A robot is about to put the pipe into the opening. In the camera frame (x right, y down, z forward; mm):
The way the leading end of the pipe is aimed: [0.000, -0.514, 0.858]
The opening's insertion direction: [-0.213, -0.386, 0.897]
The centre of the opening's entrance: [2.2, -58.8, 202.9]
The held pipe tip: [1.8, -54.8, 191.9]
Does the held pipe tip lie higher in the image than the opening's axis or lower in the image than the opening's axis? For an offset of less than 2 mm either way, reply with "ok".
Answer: ok
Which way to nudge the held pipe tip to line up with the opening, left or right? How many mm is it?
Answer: Right, 2.9 mm
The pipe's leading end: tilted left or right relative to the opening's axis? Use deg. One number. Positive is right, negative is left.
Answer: 12
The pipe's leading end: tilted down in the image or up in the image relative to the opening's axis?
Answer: Up
